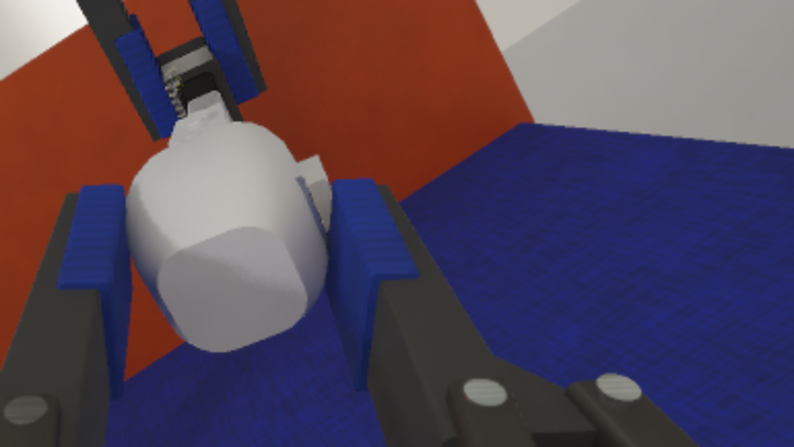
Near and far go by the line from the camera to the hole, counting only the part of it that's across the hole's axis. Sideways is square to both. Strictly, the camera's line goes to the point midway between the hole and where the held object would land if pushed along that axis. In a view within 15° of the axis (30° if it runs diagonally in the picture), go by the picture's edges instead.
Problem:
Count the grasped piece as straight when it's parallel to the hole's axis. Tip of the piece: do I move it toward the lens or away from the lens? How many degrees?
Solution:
Away from the lens, 4°
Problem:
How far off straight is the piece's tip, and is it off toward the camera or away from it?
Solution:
4°, toward the camera
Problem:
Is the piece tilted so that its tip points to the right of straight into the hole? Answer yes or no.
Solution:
yes
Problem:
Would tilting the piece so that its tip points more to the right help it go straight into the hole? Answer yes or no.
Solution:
no
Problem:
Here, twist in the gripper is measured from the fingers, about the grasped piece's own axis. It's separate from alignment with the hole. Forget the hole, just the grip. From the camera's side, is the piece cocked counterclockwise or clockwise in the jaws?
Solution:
counterclockwise
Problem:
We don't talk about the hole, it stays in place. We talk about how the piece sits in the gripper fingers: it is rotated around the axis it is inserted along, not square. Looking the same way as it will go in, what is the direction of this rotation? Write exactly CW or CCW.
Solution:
CCW
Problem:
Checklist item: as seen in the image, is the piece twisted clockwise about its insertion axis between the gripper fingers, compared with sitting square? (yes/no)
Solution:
No
